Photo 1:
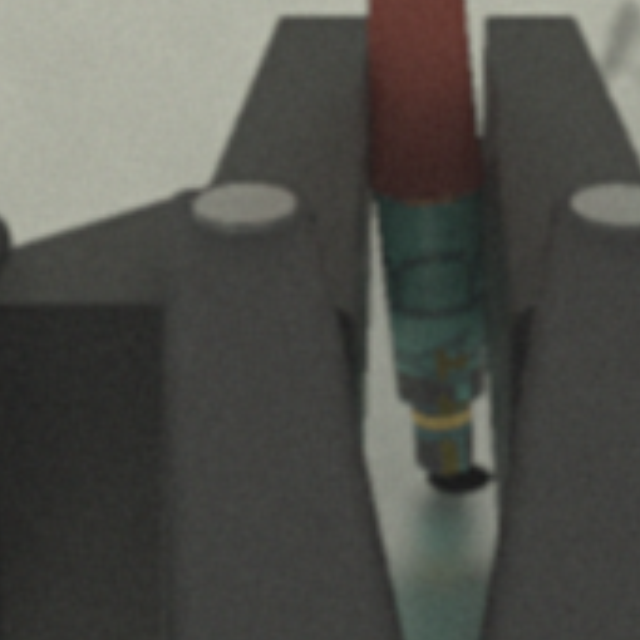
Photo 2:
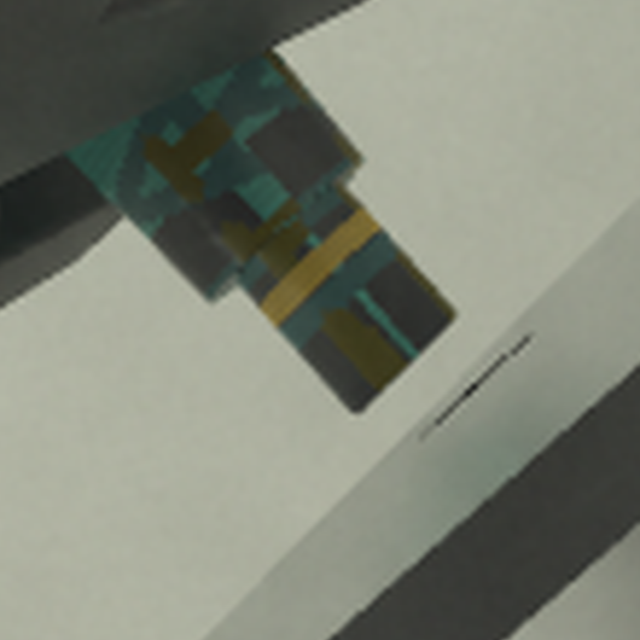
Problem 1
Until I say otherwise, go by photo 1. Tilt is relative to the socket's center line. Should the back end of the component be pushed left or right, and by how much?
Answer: Right, 2°
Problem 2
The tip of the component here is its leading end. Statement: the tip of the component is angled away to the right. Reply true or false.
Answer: true
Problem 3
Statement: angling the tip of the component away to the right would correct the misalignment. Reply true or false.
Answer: false
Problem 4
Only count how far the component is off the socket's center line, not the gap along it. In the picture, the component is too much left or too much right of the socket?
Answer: Too much left
